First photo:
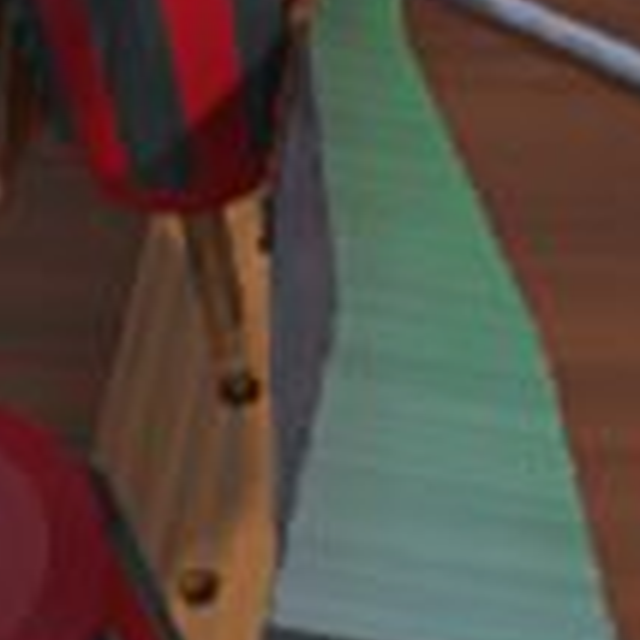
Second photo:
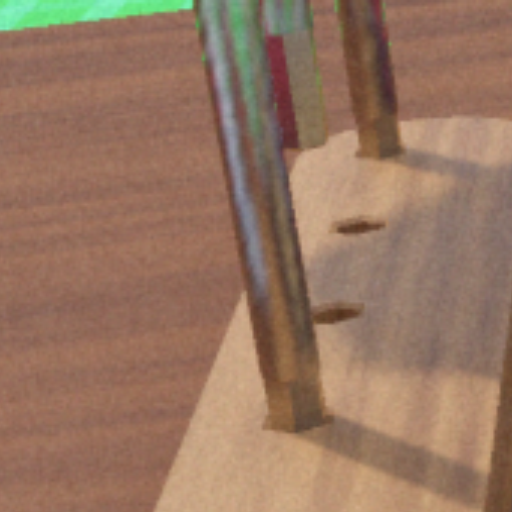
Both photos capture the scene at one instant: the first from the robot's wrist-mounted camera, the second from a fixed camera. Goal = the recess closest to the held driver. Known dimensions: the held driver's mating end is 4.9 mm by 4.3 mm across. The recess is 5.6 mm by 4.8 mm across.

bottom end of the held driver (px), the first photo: x=231, y=344
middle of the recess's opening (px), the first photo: x=239, y=387
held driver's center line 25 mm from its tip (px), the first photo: x=212, y=260
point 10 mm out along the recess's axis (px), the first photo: x=234, y=359
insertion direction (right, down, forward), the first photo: [0.00, 0.56, 0.83]
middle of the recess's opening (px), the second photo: x=332, y=312
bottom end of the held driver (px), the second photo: x=304, y=144
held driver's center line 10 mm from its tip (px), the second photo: x=285, y=27
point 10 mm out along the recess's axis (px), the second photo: x=313, y=202
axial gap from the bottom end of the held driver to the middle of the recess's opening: 15.1 mm
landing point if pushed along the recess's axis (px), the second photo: x=332, y=312
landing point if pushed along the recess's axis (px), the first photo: x=239, y=387

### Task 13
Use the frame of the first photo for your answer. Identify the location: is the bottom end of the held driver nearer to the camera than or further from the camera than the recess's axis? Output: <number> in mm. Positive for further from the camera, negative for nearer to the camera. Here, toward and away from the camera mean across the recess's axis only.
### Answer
0.0
